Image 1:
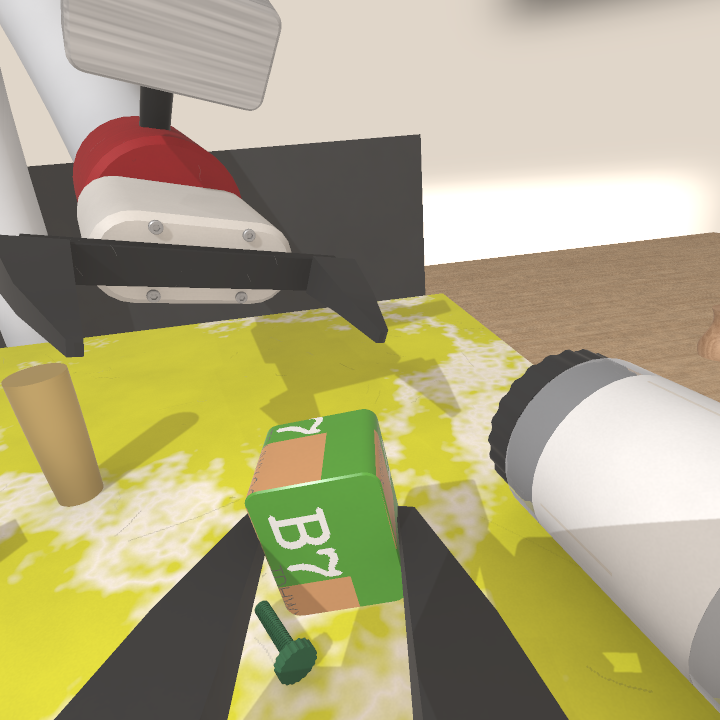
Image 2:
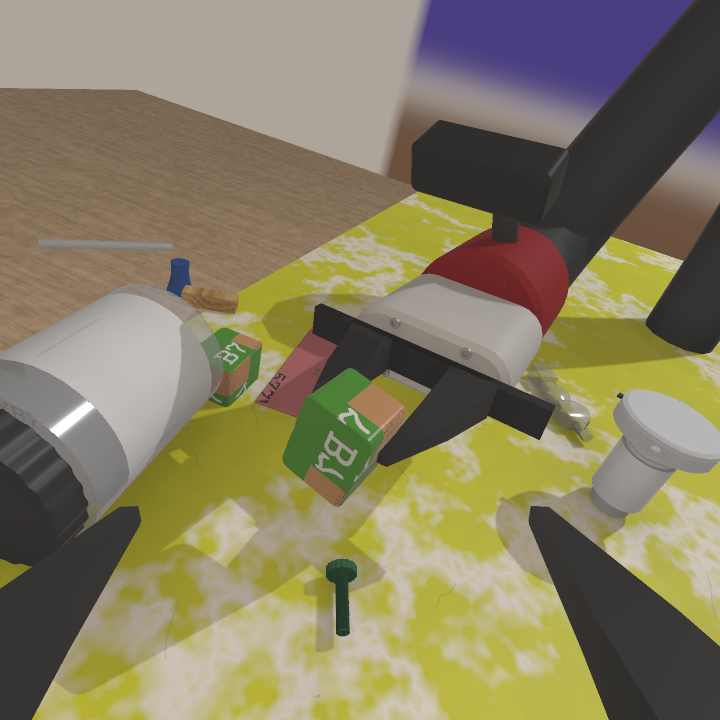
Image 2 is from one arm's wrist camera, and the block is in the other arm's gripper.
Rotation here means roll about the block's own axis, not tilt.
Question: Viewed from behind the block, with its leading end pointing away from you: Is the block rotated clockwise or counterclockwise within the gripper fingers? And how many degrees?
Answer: counterclockwise, 12°
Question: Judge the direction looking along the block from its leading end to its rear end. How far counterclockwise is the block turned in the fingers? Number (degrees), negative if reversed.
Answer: -12
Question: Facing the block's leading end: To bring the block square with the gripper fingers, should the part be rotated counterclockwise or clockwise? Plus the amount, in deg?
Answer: counterclockwise, 12°
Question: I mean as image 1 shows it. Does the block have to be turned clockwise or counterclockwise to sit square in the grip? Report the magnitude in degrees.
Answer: clockwise, 12°
